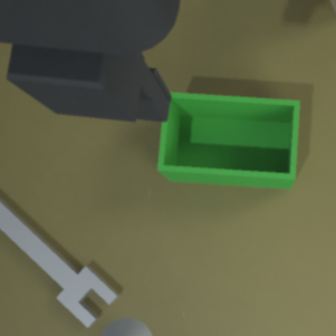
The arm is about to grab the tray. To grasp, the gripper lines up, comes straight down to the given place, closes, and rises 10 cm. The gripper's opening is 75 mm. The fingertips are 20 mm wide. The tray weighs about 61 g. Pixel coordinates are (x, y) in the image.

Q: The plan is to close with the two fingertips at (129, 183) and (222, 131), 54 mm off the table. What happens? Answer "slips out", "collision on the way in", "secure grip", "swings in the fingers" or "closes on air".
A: closes on air
